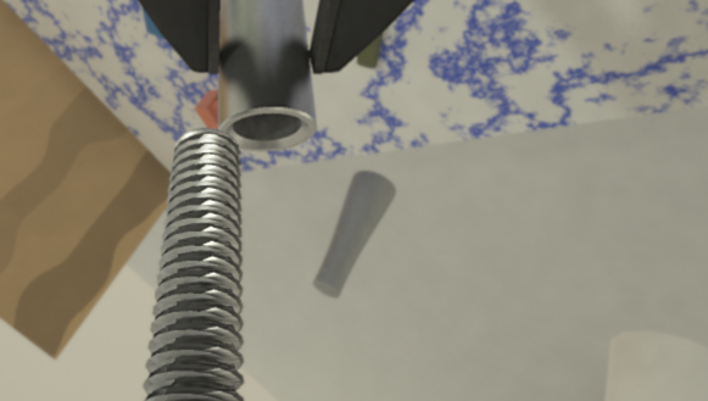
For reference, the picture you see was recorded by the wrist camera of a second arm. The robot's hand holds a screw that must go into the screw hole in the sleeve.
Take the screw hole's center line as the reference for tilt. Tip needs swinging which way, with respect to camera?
Toward the camera.
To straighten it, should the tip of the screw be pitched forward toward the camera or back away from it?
The tip should be pitched forward toward the camera.
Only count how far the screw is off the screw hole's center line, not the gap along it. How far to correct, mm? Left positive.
-11.1 mm
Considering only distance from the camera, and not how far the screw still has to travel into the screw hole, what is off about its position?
It is too close to the camera
